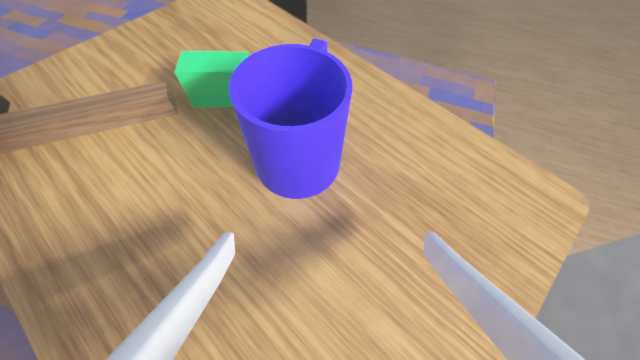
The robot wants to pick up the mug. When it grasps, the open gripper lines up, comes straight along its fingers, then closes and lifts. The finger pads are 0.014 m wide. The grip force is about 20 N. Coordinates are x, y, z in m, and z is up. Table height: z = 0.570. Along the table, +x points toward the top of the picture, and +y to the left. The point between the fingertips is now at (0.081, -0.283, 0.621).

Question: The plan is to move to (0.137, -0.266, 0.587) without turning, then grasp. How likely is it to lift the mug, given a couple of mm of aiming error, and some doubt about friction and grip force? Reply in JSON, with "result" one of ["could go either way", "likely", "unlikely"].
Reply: {"result": "unlikely"}

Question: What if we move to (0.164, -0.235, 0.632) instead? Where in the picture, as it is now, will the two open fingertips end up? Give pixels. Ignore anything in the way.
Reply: (176, 117) and (336, 118)

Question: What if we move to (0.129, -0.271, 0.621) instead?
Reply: (226, 170) and (391, 171)
